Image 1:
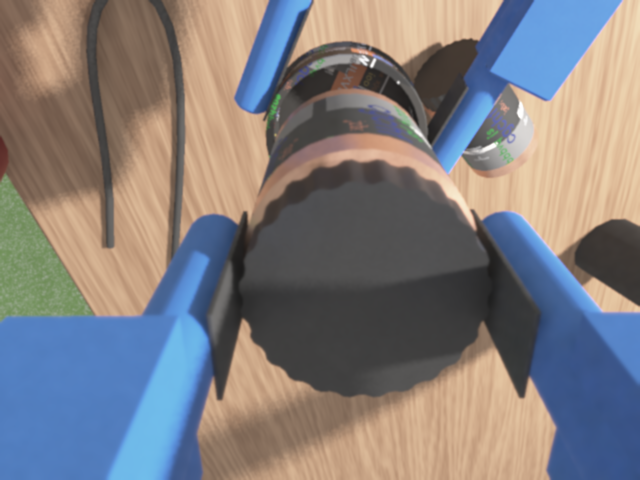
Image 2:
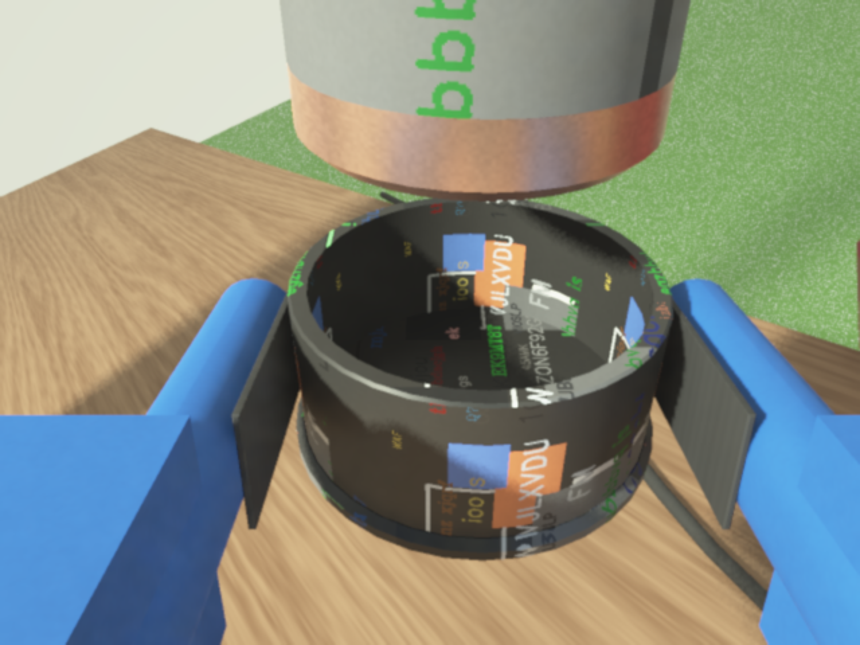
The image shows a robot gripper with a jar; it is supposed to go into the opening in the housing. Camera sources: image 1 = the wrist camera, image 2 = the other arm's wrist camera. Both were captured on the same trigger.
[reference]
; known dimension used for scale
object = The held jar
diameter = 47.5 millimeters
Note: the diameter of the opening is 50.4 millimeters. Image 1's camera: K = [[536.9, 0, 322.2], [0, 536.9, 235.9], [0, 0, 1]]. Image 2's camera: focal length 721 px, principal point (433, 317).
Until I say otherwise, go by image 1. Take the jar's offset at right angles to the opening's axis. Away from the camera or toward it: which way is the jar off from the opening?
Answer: away
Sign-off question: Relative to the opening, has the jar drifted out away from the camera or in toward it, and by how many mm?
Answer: Out away from the camera, 2.4 mm
